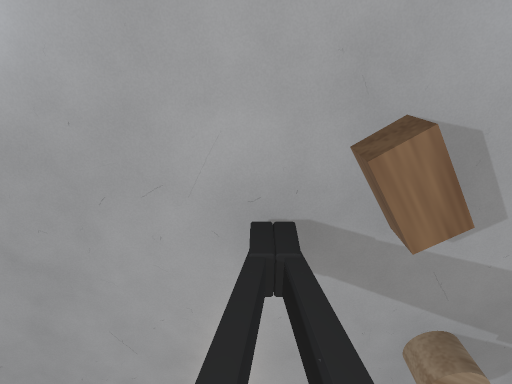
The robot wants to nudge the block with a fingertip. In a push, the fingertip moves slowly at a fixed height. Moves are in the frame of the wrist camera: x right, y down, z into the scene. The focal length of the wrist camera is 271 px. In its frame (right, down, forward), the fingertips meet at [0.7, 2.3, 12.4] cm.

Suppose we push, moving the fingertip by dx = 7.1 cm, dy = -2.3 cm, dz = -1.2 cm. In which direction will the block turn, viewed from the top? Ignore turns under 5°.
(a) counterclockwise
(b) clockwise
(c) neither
a

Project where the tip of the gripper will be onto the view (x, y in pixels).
[443, 190]

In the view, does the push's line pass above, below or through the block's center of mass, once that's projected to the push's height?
Below it
